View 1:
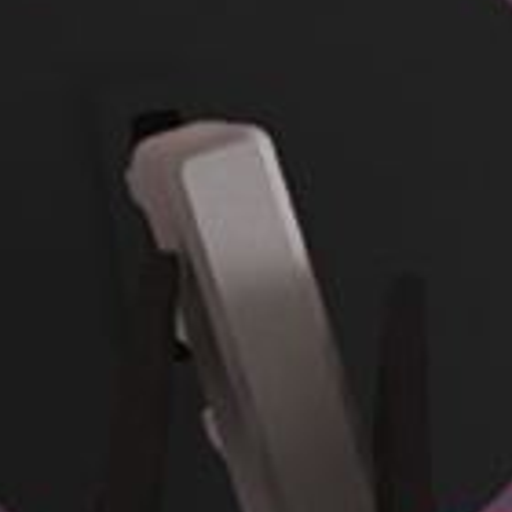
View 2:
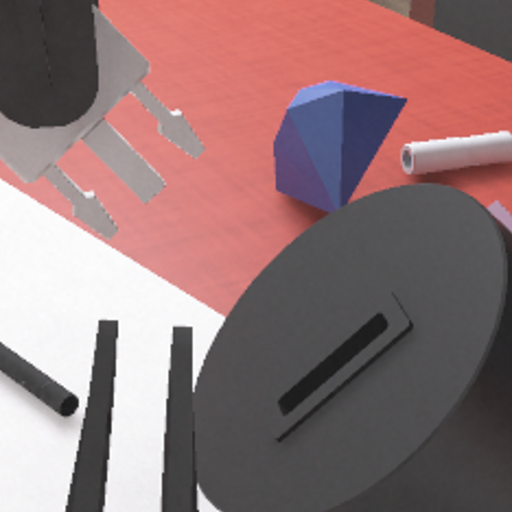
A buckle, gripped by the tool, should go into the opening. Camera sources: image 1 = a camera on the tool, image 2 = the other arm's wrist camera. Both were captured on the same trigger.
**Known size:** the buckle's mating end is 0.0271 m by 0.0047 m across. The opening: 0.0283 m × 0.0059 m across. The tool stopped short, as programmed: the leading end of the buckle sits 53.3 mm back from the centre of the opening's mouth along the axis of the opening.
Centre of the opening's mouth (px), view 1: (174, 234)
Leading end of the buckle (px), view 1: (193, 298)
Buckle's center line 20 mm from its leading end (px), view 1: (238, 325)
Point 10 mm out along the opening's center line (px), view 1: (175, 237)
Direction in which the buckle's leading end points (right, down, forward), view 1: [-0.13, 0.04, 0.99]
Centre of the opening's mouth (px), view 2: (331, 364)
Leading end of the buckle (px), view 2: (155, 192)
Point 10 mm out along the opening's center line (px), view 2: (298, 336)
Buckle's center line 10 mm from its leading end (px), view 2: (118, 154)
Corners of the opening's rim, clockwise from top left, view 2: (276, 400), (380, 310), (390, 326), (283, 418)
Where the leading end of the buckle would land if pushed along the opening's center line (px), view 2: (346, 350)
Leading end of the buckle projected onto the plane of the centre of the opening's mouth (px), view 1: (183, 269)
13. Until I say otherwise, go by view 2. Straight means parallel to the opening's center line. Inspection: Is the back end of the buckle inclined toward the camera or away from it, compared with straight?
The back end is inclined 7° away from the camera.
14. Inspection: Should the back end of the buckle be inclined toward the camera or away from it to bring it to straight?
The back end should be inclined 7° toward the camera.
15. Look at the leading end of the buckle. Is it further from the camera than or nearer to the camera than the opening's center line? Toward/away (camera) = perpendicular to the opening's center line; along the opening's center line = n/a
Nearer
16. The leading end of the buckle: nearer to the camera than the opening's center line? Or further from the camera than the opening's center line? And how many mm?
1 mm nearer
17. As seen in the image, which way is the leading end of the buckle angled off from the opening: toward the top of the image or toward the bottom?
bottom
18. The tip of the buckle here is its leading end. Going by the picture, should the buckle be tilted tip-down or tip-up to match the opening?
tip-up
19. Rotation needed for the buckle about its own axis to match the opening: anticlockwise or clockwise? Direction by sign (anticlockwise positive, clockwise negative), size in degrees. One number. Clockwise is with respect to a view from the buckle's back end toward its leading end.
-9
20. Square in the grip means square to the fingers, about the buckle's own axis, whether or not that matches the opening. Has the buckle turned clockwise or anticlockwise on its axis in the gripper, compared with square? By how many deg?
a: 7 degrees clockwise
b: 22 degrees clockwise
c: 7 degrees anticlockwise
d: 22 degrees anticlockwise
d
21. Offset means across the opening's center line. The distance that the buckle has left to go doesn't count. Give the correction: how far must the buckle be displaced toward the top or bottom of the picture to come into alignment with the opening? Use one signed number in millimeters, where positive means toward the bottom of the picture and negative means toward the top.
+4 mm
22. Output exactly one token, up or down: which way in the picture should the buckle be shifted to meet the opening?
down
